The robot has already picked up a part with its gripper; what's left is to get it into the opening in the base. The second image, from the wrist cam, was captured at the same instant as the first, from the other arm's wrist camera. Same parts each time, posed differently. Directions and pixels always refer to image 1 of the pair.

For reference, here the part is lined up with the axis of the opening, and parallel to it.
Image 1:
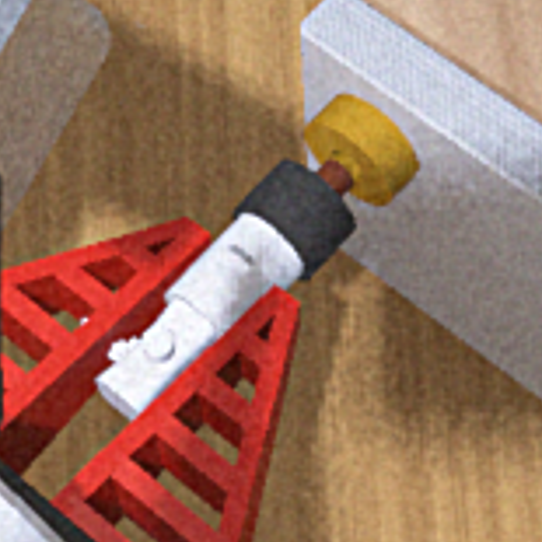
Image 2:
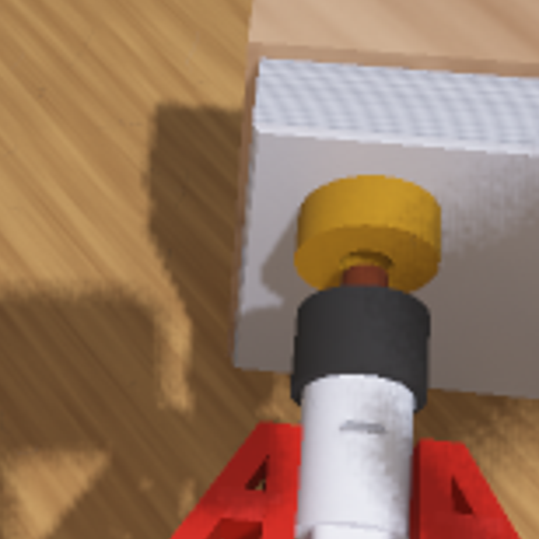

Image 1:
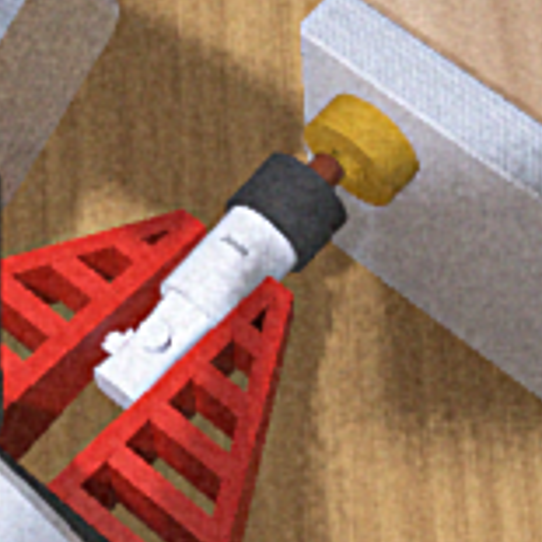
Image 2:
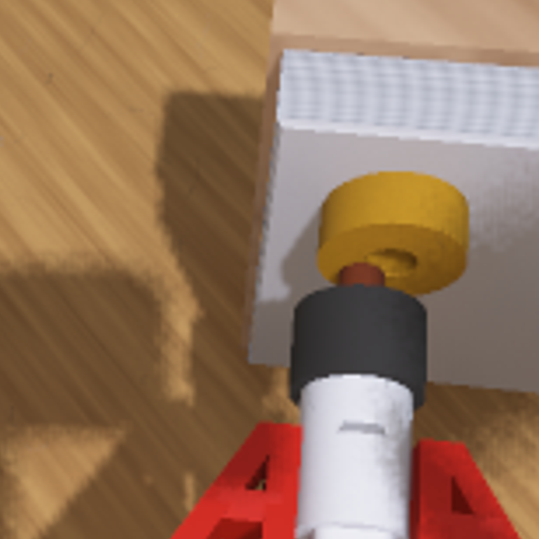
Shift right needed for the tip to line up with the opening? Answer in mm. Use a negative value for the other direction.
2

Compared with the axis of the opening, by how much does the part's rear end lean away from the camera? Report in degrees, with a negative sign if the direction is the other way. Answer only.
-0.8

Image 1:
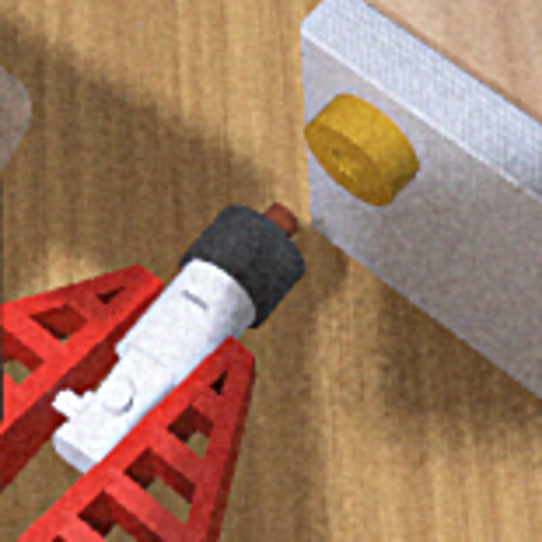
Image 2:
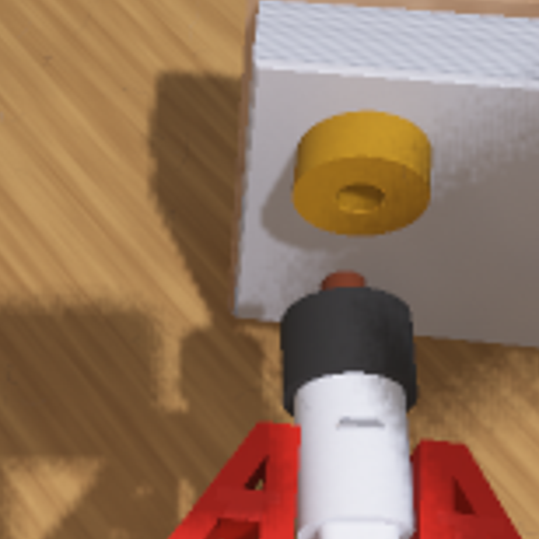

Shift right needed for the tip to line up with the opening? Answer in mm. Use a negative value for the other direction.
1

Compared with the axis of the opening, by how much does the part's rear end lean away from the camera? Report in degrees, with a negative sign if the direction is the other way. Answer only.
-6.5

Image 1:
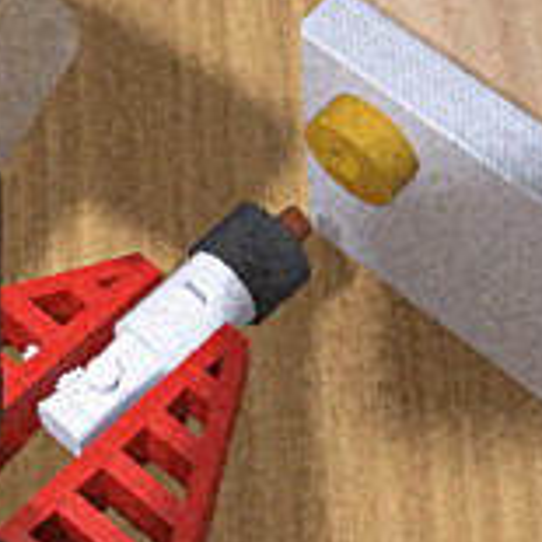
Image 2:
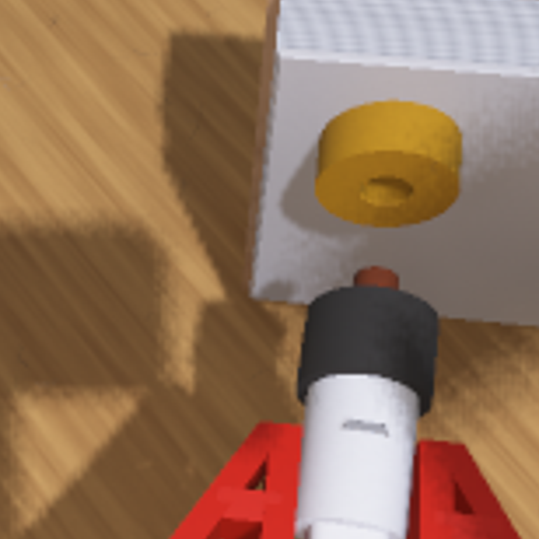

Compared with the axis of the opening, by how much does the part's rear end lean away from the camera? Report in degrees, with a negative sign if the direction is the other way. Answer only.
-3.4

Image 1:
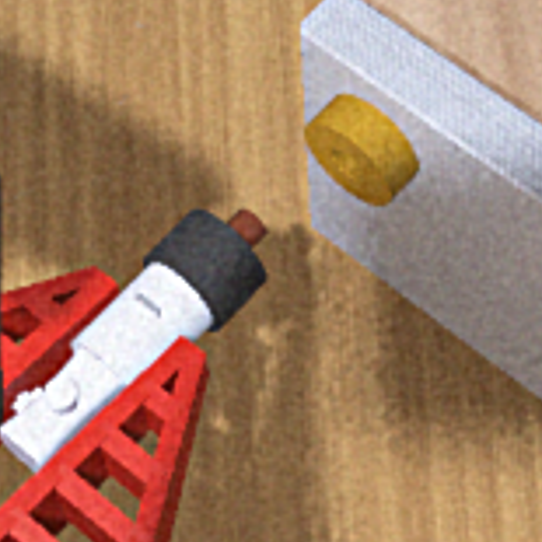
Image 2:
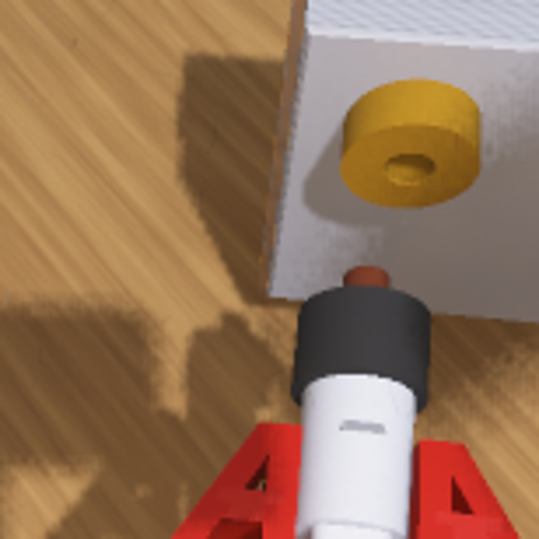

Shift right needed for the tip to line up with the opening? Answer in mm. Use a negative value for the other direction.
4

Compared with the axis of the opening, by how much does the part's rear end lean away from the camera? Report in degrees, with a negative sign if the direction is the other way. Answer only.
-0.6
